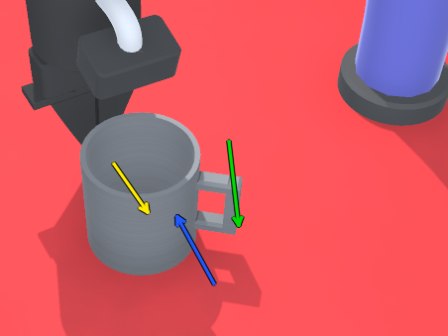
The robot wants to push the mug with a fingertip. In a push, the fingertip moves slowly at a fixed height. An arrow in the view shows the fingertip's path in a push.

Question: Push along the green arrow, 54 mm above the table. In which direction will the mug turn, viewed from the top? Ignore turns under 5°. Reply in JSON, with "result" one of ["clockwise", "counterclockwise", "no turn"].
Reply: {"result": "clockwise"}
